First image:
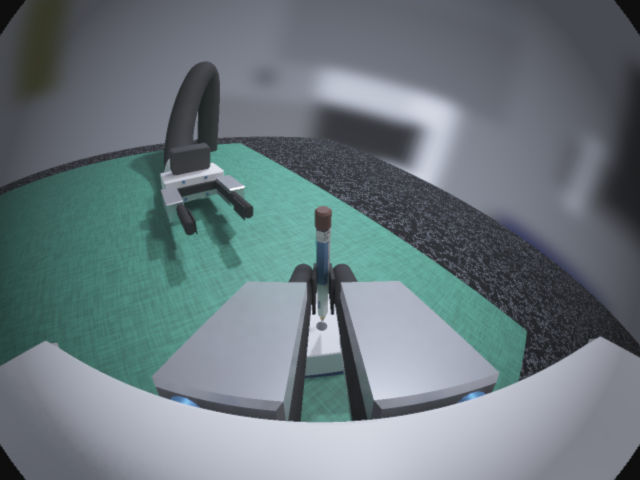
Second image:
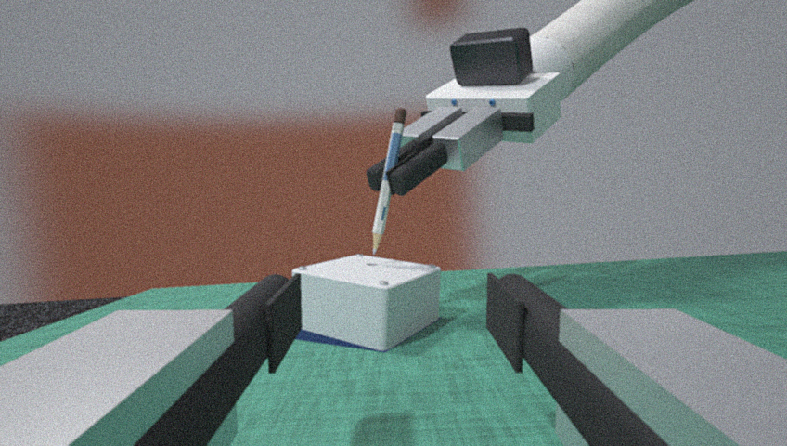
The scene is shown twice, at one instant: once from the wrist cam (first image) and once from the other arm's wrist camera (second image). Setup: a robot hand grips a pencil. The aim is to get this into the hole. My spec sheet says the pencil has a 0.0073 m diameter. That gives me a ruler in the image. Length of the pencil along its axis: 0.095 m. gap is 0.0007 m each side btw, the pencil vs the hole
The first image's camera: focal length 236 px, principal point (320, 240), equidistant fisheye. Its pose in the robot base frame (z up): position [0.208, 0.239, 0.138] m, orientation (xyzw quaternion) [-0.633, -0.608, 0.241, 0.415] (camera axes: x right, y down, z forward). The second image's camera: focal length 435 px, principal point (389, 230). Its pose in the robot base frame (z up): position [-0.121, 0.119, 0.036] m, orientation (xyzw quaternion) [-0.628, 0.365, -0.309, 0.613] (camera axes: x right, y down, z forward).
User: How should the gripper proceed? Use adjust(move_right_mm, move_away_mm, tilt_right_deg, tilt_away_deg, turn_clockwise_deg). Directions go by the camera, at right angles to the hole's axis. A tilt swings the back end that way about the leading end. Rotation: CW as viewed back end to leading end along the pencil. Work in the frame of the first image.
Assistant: adjust(-0.1, 1.2, 4, 8, 0)
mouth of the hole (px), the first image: (321, 326)
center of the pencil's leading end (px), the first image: (322, 322)
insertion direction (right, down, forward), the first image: [-0.09, 0.82, 0.57]
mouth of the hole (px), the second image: (372, 264)
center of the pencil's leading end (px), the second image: (374, 254)
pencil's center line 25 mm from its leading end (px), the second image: (381, 216)
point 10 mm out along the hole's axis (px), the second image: (372, 249)
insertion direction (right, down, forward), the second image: [-0.04, 0.99, 0.12]
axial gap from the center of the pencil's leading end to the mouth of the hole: 6.7 mm
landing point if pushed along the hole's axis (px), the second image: (373, 264)
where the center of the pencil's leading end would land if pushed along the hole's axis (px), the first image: (321, 327)
